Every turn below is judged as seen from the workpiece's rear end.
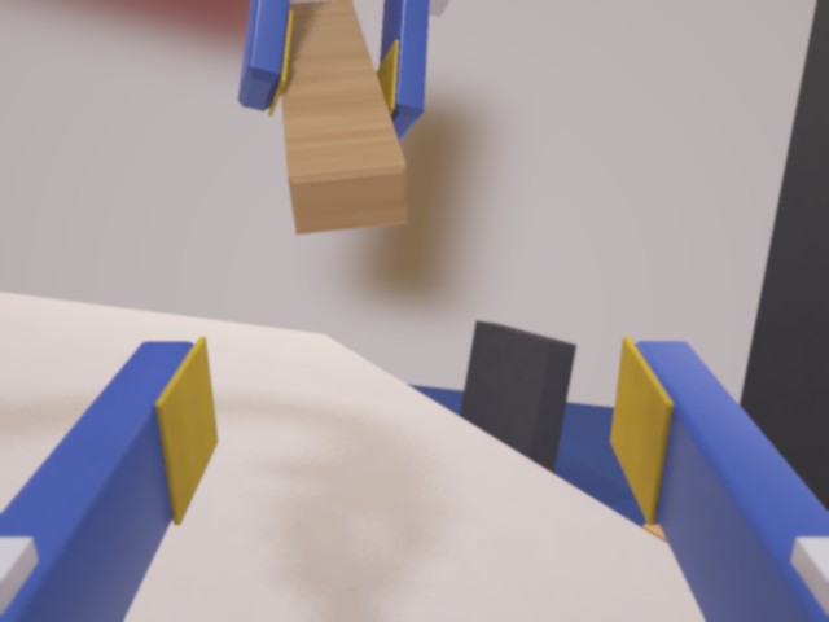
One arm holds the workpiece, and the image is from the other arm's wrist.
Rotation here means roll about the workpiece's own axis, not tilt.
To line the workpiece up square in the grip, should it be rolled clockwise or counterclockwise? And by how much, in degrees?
20° counterclockwise
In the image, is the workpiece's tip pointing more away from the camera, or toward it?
Toward
